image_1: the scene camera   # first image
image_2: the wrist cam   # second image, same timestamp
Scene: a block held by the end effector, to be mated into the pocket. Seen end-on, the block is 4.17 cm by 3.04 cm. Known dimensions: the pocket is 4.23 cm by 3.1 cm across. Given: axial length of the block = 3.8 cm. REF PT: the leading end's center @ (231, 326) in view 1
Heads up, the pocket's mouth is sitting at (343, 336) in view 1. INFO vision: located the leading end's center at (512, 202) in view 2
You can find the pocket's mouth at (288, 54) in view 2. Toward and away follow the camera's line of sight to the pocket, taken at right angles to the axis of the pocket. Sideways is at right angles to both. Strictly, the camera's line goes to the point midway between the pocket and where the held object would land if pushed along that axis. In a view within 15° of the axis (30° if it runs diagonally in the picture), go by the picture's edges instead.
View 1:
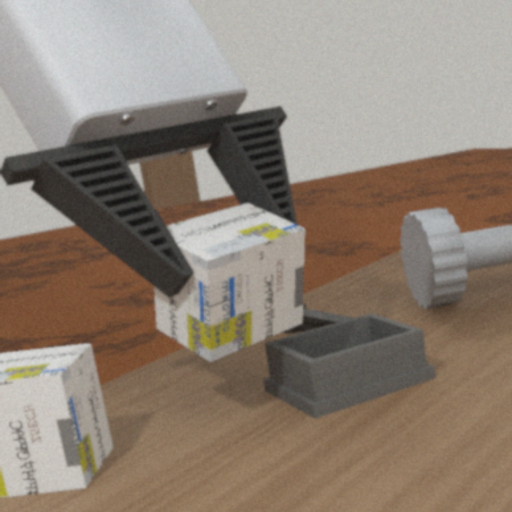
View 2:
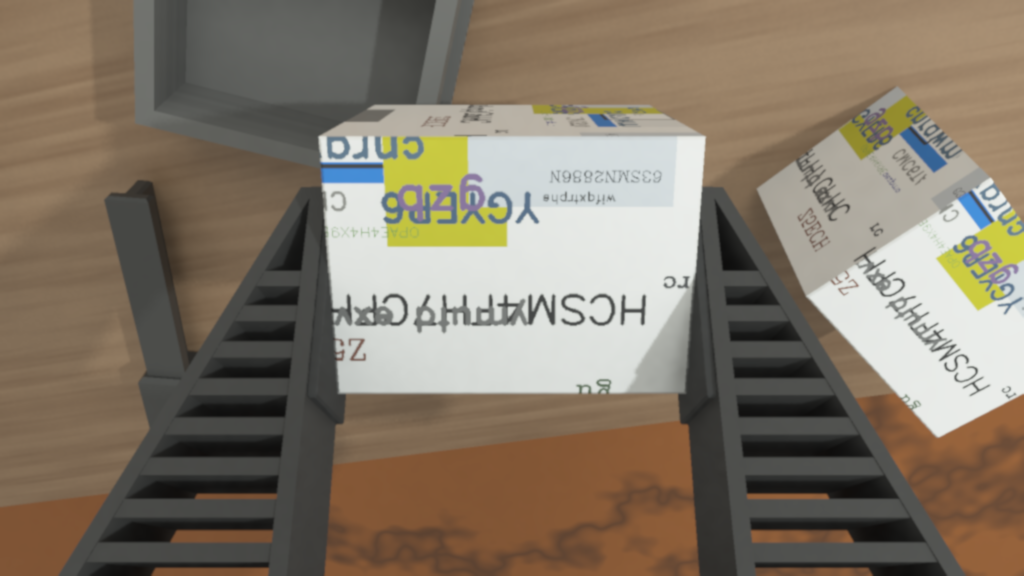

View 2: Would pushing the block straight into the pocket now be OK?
Not yet. Tilt the block's rear end 4.4 degrees right and 15.6 degrees farther from the camera, pivoting on its leading end. Turn it 14.6 degrees clockwise, as seen from its rear end. Shift the block 40.8 mm left and 2.6 mm closer to the camera. Then push it straight in.
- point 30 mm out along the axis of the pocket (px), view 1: (333, 259)
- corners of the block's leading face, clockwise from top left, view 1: (156, 329), (248, 295), (302, 323), (210, 362)
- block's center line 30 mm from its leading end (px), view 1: (229, 250)
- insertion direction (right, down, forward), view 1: [0.10, 0.96, 0.27]
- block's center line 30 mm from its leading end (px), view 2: (512, 253)
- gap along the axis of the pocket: 12.0 mm
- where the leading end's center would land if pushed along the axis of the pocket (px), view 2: (515, 169)
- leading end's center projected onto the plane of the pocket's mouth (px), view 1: (236, 357)
